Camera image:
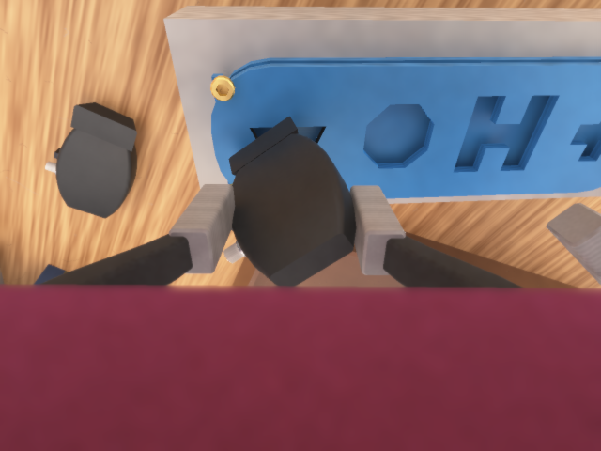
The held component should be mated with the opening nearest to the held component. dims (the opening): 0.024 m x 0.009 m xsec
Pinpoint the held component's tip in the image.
(266,146)

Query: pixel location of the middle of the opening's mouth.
(288,140)

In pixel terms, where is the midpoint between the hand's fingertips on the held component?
(292,202)

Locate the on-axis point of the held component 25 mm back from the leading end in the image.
(283,190)

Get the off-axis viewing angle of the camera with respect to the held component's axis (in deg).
28

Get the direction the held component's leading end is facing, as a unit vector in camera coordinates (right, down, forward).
[-0.27, -0.63, 0.73]

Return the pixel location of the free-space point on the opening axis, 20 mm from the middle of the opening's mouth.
(291,171)

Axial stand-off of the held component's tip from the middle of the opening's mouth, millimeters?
2 mm

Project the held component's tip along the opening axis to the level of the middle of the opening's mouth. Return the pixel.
(266,143)

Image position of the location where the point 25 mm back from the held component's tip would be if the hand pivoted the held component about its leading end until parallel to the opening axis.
(264,189)

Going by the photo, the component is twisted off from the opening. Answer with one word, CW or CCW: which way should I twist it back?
CW

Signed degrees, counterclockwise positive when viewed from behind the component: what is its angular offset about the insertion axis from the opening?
+31

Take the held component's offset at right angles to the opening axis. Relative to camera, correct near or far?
Near

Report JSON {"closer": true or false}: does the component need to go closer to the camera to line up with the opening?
{"closer": true}

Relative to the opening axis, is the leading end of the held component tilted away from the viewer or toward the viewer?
toward

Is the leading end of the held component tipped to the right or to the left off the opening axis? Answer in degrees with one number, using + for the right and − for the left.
-11
